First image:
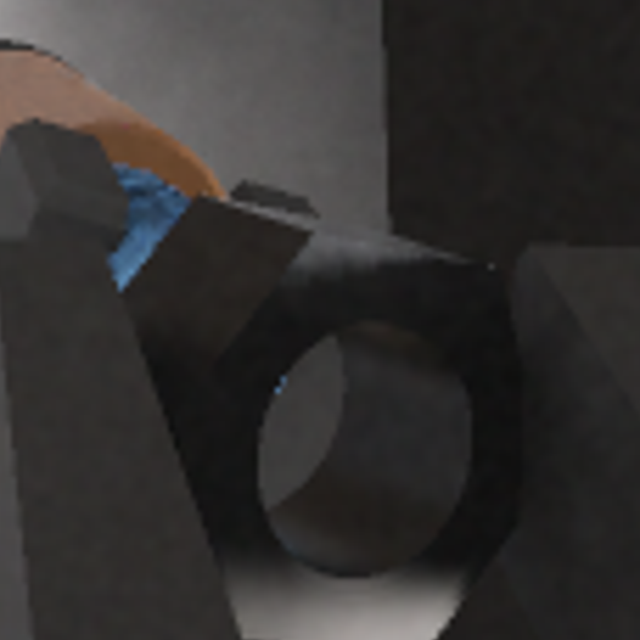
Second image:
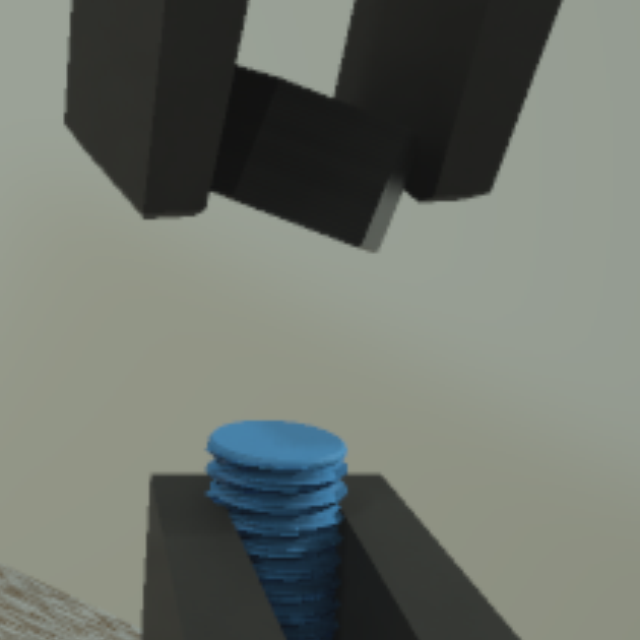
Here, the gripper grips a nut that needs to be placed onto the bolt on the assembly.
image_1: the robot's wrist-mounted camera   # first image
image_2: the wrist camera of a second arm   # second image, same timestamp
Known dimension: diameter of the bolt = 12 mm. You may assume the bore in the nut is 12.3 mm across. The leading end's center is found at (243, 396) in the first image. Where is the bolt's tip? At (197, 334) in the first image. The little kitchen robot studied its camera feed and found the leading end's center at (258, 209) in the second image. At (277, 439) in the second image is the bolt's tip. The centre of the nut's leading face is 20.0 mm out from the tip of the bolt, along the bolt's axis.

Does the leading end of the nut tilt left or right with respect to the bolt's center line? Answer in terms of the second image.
left
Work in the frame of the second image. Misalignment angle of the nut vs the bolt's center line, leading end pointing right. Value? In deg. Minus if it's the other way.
-20
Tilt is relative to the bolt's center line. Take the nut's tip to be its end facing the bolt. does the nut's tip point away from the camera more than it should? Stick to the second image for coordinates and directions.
no
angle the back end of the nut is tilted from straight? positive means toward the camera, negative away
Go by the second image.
-9°
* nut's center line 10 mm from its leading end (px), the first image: (364, 449)
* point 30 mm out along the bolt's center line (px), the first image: (330, 463)
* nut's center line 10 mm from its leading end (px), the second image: (303, 98)
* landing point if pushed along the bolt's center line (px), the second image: (251, 438)
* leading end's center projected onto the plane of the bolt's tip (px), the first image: (164, 318)
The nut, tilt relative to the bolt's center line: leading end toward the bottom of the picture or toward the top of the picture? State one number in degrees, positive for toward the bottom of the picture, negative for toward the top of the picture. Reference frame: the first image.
-2
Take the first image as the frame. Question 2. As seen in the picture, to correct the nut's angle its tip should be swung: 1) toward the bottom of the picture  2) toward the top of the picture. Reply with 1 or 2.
1
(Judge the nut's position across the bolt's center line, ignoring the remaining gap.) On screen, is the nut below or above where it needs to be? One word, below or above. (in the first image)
above
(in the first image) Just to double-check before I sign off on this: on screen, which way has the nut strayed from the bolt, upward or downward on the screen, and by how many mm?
Upward, 0.9 mm
